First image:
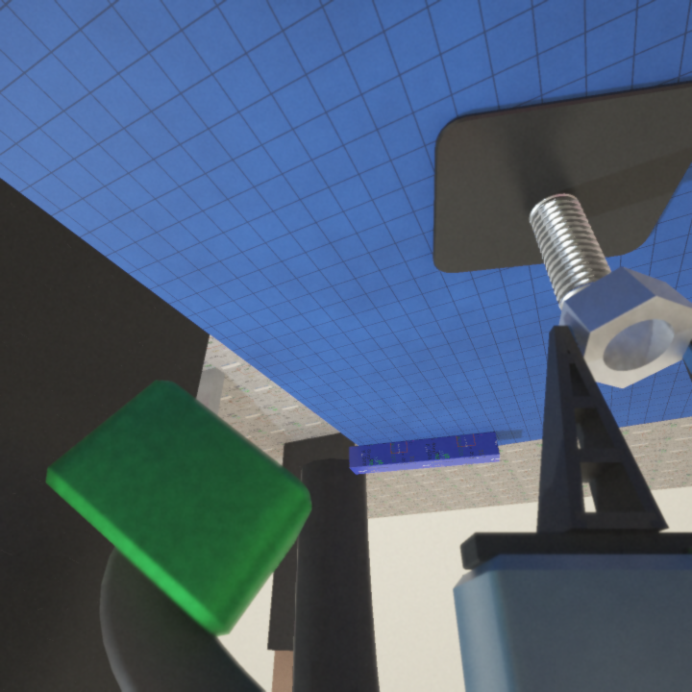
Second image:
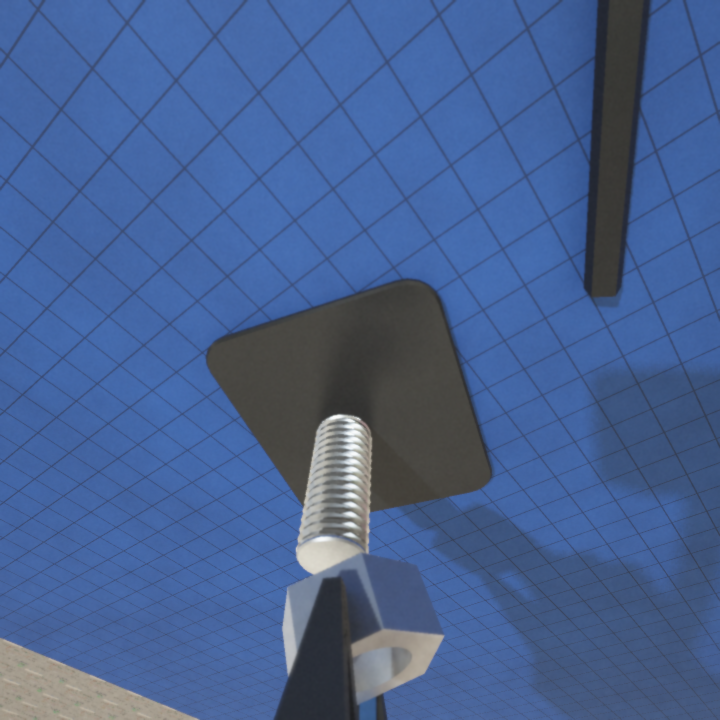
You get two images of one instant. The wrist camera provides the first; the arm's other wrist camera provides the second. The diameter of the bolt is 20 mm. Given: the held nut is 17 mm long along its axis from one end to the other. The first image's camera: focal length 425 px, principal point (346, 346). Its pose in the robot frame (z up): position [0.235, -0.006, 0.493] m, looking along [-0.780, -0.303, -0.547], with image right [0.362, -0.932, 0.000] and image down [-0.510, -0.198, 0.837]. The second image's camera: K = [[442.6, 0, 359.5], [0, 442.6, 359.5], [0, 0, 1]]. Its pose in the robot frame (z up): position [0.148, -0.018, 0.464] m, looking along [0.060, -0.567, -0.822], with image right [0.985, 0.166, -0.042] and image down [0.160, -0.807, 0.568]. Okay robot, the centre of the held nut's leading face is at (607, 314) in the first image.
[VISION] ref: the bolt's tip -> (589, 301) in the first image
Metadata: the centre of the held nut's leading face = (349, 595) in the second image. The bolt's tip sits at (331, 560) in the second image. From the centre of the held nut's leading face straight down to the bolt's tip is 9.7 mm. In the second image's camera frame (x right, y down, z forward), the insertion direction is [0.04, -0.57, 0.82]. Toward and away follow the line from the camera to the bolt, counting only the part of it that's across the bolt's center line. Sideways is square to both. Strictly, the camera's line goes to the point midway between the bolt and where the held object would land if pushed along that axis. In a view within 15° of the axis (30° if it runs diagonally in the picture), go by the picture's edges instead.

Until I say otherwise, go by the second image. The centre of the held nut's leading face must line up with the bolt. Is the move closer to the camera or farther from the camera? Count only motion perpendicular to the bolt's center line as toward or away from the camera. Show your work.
The second image: leading end at (349, 595), bolt at (331, 560)
The first image: leading end at (607, 314), bolt at (589, 301)
Let g be the gap along the axis, d the offset away from the second image's camera, and s the offset to the right in the second image
s ≈ 5.3 mm
In the second image it looks 7.6 mm out along the axis: 0.86 g + 0.51 d - 0.01 s = 7.6
In the first image it looks 3.4 mm across the axis (right is positive): 0.62 d + 0.79 s = 3.4
Solving: g = 9.7 mm, d = -1.3 mm
Answer: Farther
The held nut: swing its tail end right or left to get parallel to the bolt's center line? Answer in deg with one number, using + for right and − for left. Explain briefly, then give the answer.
Leading end at (349, 595)
10 mm back along its center line: (359, 637)
If it were straight, that would be at (346, 639)
The difference has a component of 13.1 px right
At about 4.33 px/mm, that's 13.1 / 4.33 = 3.0 mm
Its tail end leans asin(3.0 / 10) = 17° that way, so its leading end points left
Answer: -17
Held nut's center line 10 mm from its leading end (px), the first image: (624, 332)
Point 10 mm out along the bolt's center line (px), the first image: (598, 324)
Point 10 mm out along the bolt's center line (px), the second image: (327, 597)
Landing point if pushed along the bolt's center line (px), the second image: (351, 559)
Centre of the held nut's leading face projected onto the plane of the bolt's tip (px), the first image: (597, 291)
